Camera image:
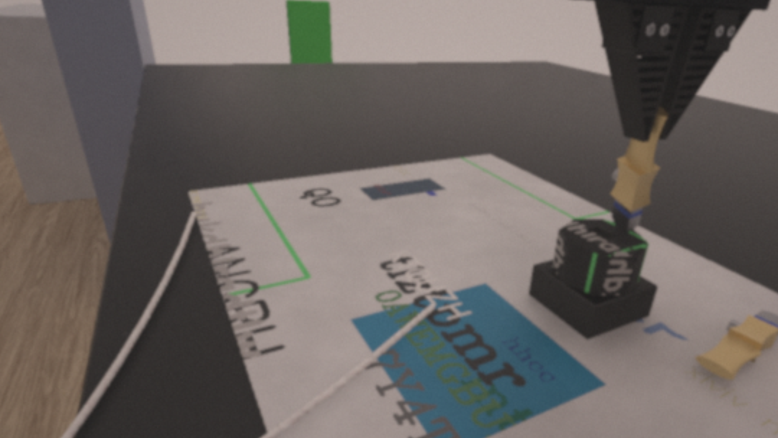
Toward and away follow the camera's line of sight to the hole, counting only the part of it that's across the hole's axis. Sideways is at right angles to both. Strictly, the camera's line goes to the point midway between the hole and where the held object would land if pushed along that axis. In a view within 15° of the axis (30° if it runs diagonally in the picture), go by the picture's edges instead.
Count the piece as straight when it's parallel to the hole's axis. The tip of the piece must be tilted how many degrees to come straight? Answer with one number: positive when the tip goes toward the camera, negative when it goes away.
+19.2°
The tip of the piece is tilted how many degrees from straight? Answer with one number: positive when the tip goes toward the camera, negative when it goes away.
-19.2°
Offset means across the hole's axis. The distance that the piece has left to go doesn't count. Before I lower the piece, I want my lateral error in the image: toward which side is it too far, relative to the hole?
The right.
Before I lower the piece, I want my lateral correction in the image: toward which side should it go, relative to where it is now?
The left.
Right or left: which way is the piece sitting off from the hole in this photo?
right
